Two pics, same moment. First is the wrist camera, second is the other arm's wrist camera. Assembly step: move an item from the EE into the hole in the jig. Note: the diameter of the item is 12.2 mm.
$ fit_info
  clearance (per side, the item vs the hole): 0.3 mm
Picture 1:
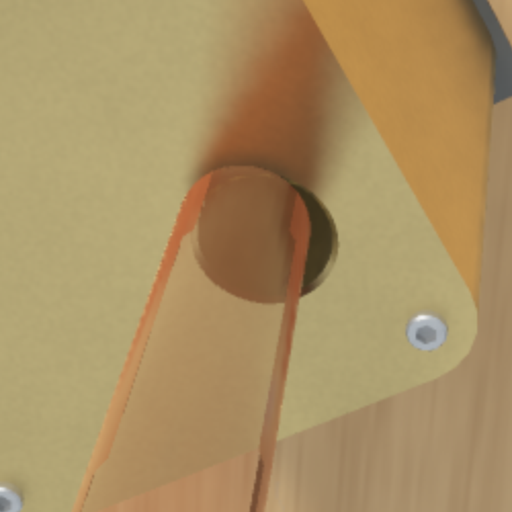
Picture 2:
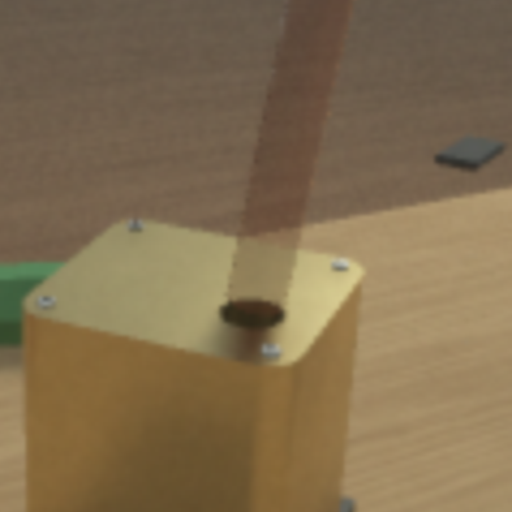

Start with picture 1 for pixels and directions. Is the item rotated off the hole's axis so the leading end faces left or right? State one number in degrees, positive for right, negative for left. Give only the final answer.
-1

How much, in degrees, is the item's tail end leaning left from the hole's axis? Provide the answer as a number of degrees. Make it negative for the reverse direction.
-1

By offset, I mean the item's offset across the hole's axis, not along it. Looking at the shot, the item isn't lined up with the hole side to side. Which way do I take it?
Right

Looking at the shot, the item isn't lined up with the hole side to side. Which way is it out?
Left

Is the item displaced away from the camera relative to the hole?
No

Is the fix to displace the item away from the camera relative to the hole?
Yes

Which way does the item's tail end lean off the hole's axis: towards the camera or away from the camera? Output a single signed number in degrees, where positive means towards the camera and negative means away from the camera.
8

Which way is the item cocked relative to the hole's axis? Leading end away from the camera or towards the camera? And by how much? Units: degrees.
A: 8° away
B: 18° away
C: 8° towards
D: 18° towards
A
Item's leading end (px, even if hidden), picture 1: (244,224)
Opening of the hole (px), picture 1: (264,239)
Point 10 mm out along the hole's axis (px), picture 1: (248,295)
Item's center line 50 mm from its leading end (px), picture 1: (174,496)
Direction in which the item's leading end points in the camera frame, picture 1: [0.01, -0.36, 0.93]
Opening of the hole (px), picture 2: (252,313)
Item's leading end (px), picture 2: (255,303)
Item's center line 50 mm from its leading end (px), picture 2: (306,66)
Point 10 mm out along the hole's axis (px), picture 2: (254,268)
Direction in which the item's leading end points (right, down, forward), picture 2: [-0.16, 0.90, 0.40]
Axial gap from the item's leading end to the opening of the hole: 1.0 mm
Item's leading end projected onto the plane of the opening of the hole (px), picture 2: (254,308)
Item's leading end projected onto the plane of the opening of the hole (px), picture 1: (246,219)

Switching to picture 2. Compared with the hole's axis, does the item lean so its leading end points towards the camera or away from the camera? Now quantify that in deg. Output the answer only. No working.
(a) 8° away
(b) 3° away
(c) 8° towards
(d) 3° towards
d

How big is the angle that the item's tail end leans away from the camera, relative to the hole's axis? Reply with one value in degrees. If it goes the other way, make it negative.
3
